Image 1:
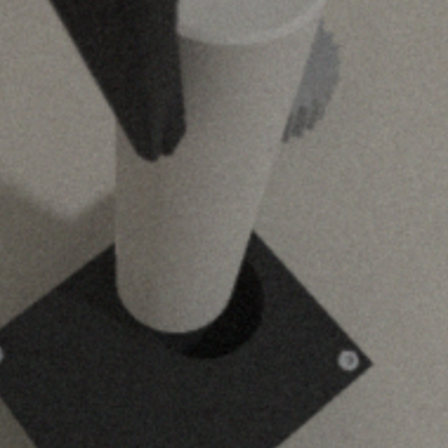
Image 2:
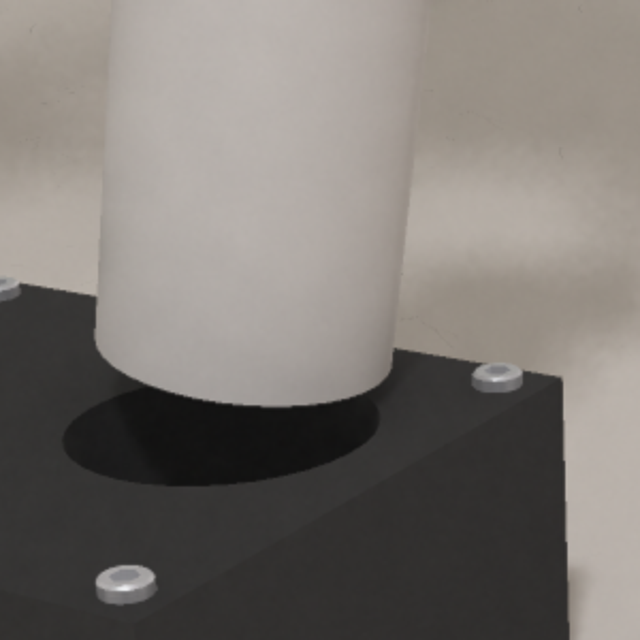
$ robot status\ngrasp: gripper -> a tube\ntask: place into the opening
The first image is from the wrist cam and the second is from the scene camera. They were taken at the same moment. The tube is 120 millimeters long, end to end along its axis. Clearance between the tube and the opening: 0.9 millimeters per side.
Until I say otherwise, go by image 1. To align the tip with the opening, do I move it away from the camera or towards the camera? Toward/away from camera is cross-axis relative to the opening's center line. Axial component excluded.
towards
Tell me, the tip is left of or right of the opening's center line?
left
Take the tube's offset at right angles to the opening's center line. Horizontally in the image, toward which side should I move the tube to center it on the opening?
The right.
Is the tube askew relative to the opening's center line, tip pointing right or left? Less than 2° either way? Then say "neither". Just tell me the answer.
left
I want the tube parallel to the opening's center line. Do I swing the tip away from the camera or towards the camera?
away
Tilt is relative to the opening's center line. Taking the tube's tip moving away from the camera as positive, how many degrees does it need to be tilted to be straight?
8°
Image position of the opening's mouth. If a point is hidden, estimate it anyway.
(203, 299)
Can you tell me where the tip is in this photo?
(174, 277)
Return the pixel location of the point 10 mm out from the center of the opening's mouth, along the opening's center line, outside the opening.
(204, 290)
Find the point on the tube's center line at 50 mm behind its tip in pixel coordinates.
(188, 188)
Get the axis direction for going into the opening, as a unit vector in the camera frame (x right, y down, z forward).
[0.02, 0.32, 0.95]
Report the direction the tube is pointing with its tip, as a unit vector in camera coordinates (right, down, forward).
[-0.06, 0.45, 0.89]
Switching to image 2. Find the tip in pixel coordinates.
(244, 348)
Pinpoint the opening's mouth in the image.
(221, 426)
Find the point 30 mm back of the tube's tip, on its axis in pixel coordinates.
(264, 91)
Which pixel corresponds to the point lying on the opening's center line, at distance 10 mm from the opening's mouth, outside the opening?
(213, 342)
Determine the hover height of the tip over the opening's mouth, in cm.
0.59 cm
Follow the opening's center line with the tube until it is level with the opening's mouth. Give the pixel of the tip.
(248, 396)
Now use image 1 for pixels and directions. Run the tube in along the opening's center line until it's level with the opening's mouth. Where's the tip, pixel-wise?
(174, 283)
